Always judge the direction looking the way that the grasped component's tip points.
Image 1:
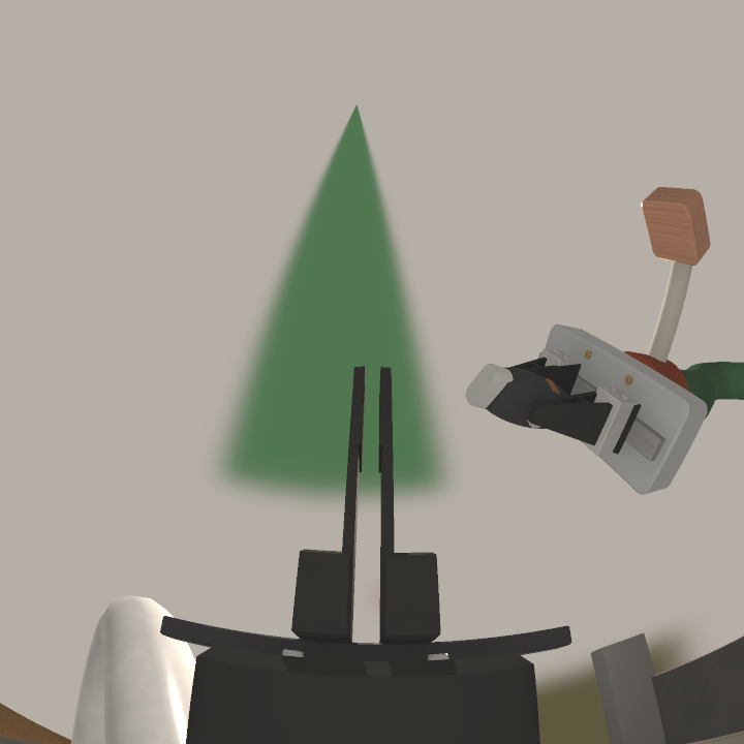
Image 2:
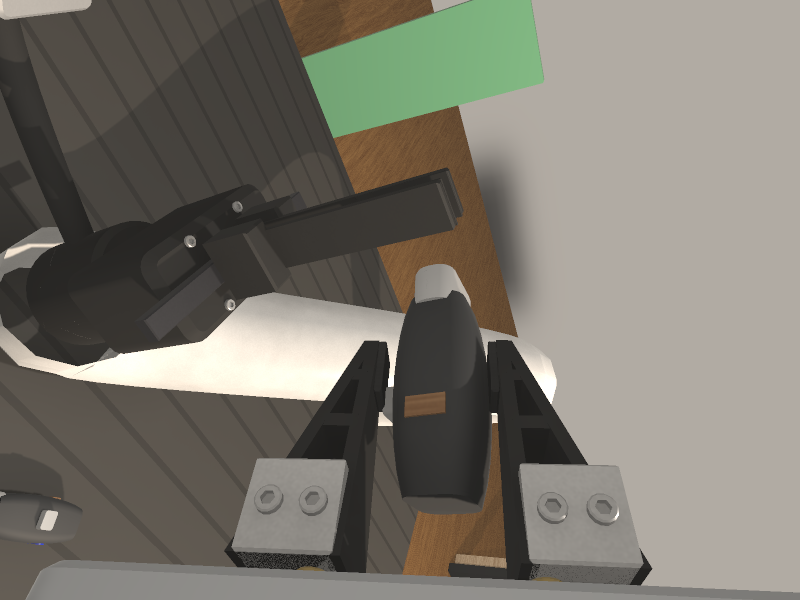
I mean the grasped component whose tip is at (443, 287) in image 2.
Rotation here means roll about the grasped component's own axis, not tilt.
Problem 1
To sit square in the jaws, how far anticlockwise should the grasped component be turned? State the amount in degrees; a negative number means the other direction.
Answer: -17
